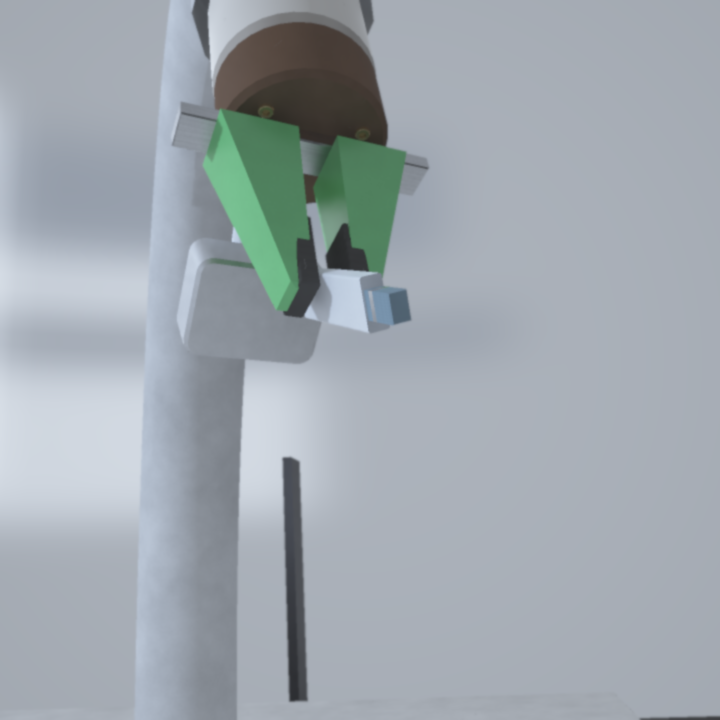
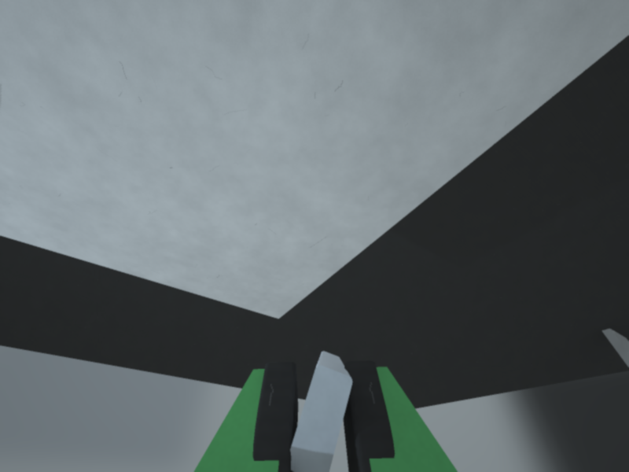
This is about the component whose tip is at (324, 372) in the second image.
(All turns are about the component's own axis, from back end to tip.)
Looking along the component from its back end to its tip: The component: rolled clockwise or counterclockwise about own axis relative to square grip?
clockwise
